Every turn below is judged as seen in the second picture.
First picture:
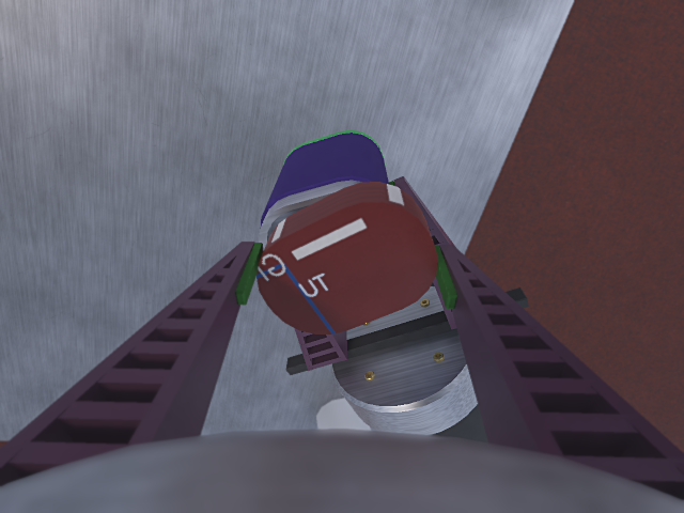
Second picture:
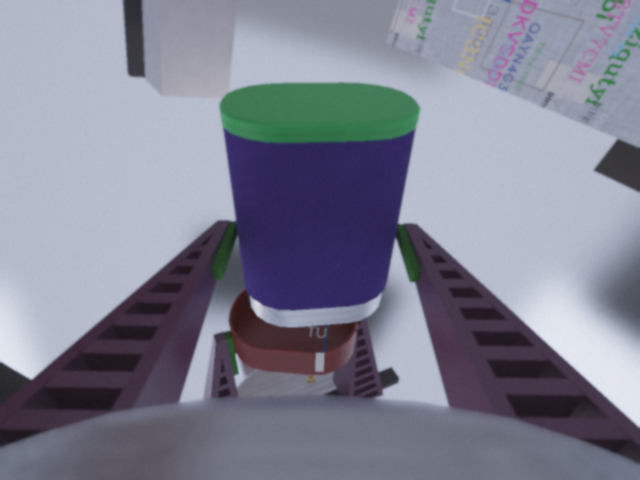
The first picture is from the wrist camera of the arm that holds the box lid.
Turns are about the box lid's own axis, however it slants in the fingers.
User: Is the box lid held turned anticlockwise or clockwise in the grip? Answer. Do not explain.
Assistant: Clockwise
